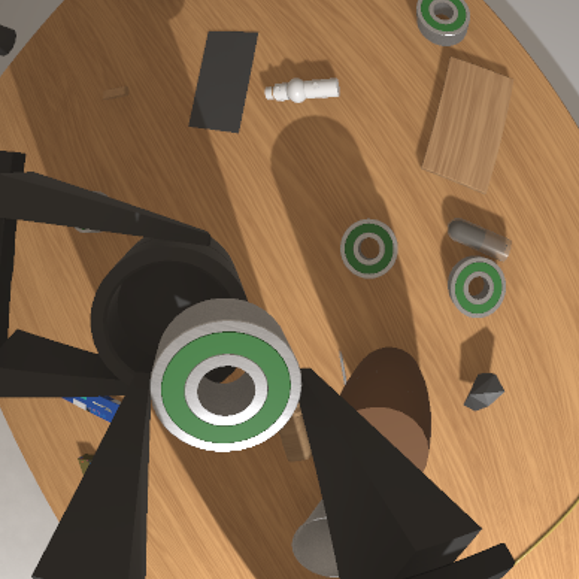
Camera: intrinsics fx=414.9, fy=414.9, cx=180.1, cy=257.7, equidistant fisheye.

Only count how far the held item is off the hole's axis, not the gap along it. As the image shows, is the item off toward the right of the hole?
Yes

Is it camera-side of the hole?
No.
